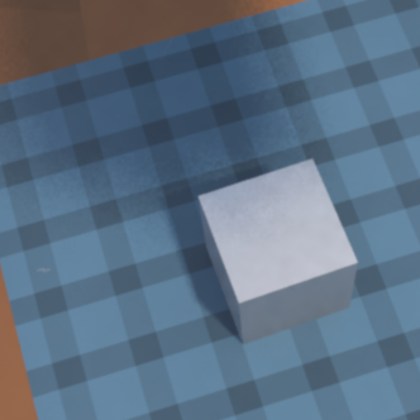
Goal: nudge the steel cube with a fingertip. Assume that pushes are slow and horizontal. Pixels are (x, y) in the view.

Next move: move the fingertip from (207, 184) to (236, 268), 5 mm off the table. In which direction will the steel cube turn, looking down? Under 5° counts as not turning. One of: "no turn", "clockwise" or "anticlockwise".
anticlockwise
